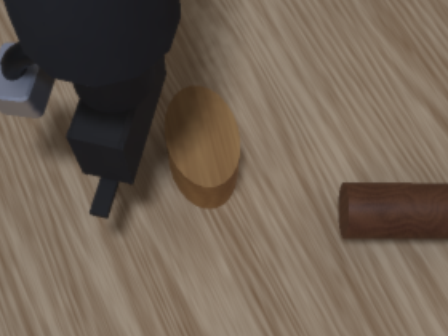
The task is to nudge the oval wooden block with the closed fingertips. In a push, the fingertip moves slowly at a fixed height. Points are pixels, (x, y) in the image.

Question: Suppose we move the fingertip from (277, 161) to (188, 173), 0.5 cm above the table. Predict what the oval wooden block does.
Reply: It slides, and turns clockwise by about 30° (seen from above).
